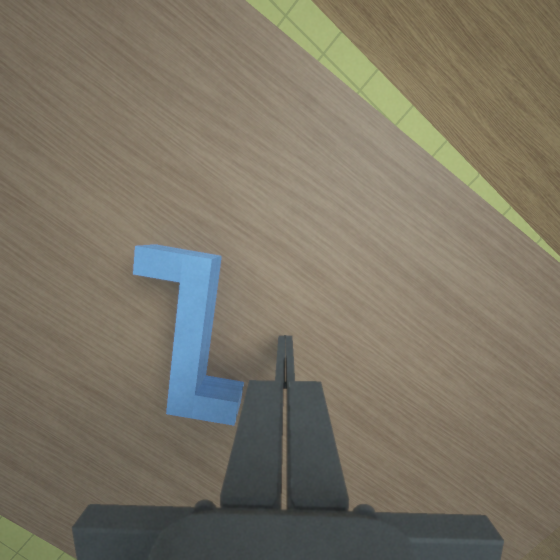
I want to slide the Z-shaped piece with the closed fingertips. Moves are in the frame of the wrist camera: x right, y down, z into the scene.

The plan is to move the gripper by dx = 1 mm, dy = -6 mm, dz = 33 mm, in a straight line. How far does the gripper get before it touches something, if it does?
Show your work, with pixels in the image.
Path of the gripper's tip: [285, 348] to [285, 329]
Height above the table: 9 mm to -24 mm
After 9 mm, a finger hits the table at [286, 330].
Answer: About 9 mm

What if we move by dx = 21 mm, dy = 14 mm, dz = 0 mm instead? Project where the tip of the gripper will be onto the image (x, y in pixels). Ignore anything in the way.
[318, 370]

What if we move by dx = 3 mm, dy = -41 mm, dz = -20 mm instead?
[290, 285]

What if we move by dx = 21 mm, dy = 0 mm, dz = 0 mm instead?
[317, 348]
